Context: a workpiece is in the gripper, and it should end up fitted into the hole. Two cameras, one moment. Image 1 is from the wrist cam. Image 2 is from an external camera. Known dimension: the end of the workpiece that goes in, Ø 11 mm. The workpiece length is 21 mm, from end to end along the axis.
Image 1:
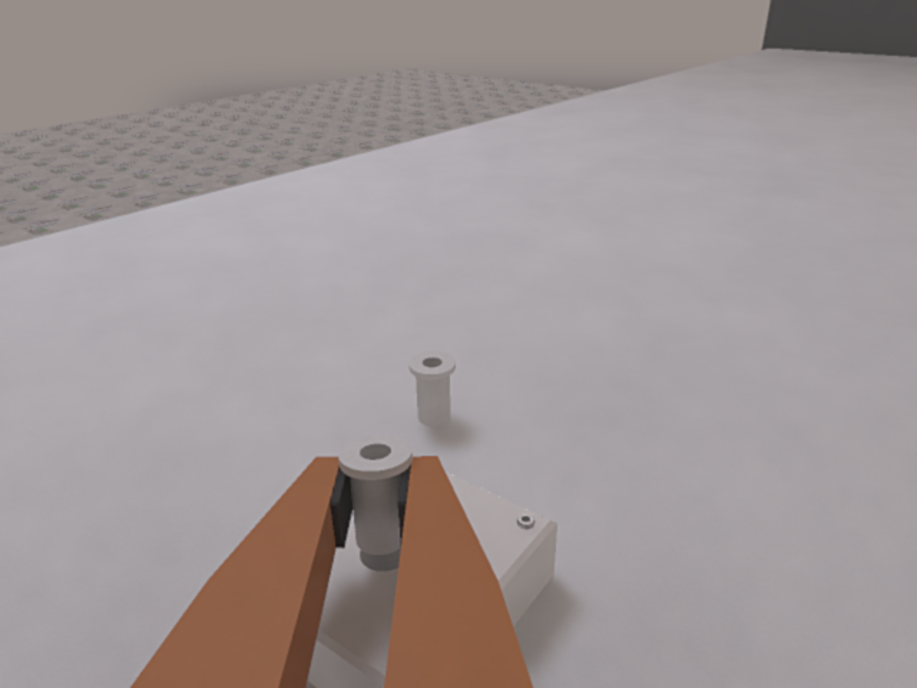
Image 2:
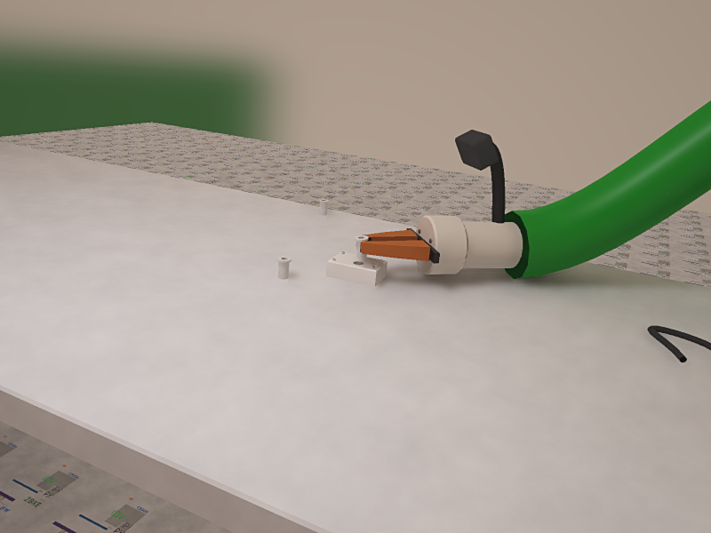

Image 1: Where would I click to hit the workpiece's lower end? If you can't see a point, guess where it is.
(381, 538)
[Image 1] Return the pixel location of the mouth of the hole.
(384, 552)
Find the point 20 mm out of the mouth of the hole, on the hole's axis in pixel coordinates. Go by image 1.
(378, 482)
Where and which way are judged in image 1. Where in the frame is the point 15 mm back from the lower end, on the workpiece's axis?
(377, 477)
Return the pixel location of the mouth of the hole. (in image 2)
(358, 263)
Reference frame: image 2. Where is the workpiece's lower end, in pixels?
(362, 256)
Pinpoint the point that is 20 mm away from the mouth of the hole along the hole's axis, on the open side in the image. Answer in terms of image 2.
(360, 245)
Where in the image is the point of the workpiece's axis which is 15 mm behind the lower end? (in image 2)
(361, 243)
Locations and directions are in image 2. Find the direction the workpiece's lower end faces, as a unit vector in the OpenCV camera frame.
[0.05, 0.93, 0.37]
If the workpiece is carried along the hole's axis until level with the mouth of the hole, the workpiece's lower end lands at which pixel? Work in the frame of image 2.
(361, 263)
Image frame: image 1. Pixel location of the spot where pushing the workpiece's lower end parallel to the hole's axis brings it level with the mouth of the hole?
(384, 563)
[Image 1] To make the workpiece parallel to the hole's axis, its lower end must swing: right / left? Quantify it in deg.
1° right
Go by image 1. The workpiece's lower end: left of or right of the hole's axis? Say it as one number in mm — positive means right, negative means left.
-0.4
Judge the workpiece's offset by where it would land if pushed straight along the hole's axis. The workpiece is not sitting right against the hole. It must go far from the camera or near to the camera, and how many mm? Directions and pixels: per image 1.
Far from the camera, by 3.4 mm.
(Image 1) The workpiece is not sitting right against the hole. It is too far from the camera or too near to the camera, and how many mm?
Too near to the camera, by 3.4 mm.
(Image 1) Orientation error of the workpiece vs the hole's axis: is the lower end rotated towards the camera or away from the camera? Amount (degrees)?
8° towards
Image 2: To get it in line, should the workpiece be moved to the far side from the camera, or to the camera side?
To the camera side, 1.2 mm.
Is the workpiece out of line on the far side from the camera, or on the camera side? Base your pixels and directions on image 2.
On the far side from the camera, 1.2 mm.
